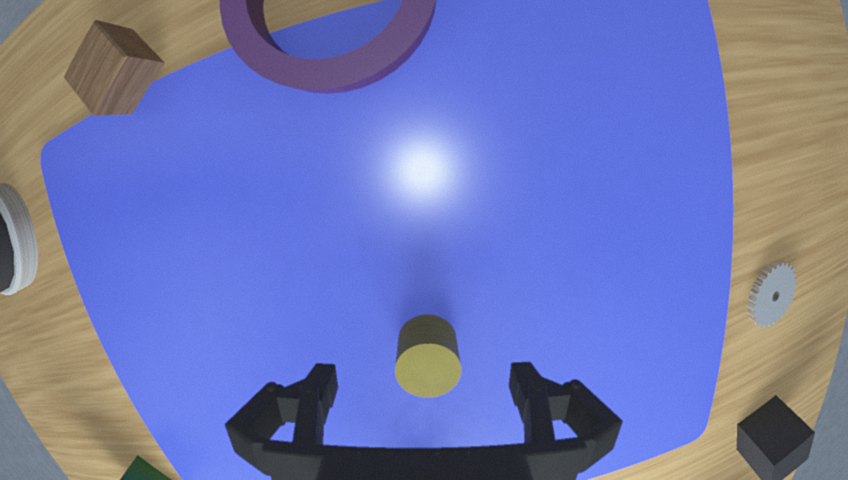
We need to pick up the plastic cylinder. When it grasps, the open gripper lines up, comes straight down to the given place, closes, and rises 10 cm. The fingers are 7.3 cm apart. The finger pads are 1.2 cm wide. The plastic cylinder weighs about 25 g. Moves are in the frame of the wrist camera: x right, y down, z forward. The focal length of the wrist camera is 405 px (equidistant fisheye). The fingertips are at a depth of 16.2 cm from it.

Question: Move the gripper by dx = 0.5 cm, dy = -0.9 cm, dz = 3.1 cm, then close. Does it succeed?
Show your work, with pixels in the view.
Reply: Open fingertips: [360, 339] and [508, 337]
Their height above the table: 3.0 cm
Way in: clear.
The fingers overlap it by 0.2 cm from their tips.
They meet a corner or a slope.
That's too steep for friction to hold.
Answer: No
